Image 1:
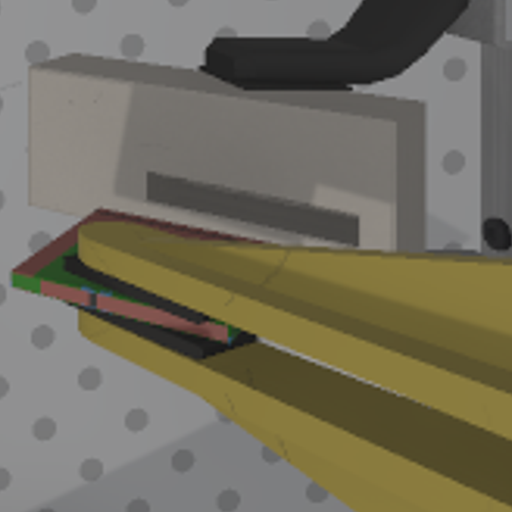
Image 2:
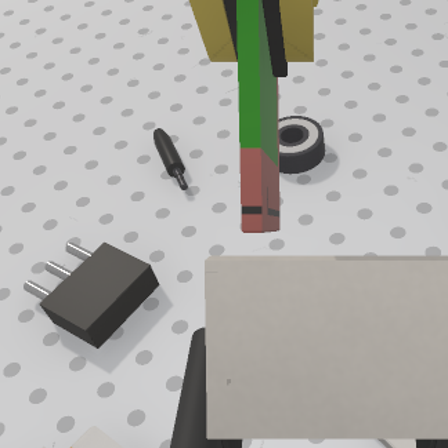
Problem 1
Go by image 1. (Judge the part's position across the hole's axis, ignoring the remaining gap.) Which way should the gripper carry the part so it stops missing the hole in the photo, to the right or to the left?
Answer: It should carry it to the right.
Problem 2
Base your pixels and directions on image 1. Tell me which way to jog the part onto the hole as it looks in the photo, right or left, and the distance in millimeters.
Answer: Right, 5.5 millimeters
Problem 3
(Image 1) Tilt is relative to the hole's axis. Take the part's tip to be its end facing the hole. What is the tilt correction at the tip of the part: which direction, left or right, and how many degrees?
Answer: Right, 5°
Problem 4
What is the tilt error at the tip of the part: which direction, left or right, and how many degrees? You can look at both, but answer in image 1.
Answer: Left, 5°
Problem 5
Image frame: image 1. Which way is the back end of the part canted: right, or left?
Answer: It's canted right.
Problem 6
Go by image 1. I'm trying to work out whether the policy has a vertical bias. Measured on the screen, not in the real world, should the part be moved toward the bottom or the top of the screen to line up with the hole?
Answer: Top
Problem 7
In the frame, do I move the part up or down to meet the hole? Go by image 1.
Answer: up
